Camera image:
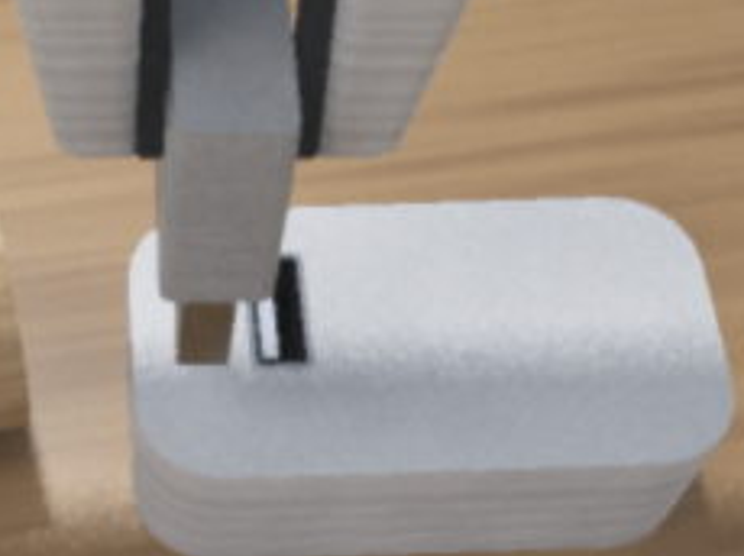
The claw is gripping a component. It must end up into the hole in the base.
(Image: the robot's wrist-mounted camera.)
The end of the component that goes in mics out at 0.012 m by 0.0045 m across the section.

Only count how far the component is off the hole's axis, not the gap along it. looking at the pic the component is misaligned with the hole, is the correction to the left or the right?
to the right
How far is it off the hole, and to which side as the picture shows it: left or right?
6.9 mm to the left
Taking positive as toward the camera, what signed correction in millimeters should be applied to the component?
-8.5 mm
